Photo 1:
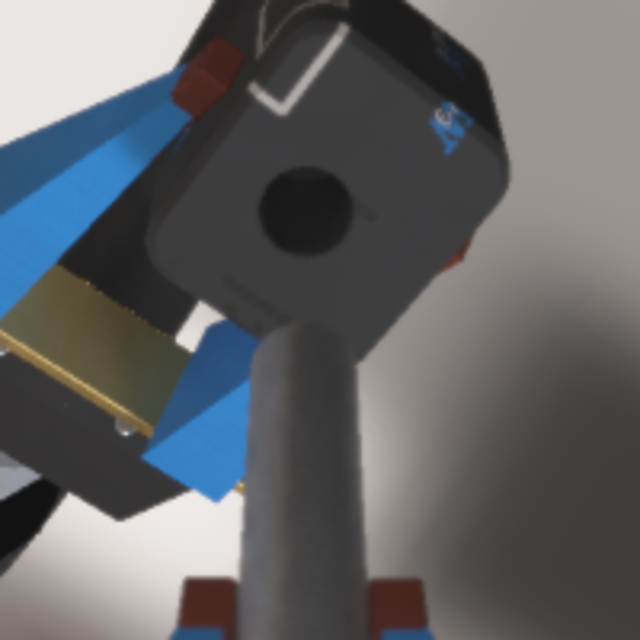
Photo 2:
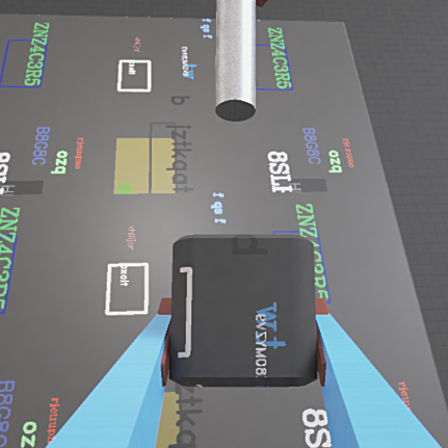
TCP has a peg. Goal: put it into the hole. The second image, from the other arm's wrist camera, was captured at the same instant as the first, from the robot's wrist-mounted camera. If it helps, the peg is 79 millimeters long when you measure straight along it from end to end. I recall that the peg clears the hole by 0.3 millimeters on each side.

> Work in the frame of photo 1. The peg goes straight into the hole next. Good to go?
Yes. It's lined up and straight, so push it straight in.
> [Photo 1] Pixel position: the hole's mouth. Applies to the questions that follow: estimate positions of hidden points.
x=305, y=212
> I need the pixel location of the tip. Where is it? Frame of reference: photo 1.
x=304, y=371
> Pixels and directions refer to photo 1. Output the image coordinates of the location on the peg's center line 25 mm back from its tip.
x=303, y=470
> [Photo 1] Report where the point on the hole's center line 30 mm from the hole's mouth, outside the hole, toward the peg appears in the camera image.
x=305, y=296
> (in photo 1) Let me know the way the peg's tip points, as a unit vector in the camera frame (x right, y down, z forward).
[0.01, -0.59, 0.81]
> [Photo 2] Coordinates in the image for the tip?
x=235, y=110
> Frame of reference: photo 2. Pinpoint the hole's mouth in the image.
x=235, y=255
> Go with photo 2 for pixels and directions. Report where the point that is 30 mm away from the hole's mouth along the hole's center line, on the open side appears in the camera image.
x=235, y=171
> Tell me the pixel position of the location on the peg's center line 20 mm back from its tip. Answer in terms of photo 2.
x=235, y=60
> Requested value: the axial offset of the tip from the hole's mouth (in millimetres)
52.8
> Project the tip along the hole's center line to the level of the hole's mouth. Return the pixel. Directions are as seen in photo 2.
x=234, y=256
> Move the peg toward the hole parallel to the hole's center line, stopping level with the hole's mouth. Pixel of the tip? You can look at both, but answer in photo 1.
x=305, y=211
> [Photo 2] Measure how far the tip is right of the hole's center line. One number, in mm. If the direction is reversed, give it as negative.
-0.1
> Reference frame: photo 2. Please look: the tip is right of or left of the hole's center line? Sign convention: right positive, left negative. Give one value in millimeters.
-0.1
